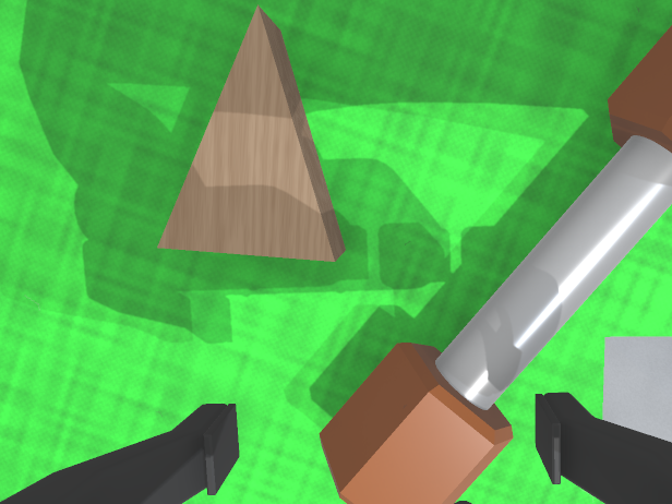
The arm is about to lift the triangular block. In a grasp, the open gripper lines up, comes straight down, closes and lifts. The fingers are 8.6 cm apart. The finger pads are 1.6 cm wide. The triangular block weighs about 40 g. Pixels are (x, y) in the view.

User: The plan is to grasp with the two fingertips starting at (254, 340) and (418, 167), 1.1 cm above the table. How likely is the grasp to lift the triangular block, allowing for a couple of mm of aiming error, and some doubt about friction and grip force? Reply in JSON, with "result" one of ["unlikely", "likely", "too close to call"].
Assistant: {"result": "too close to call"}
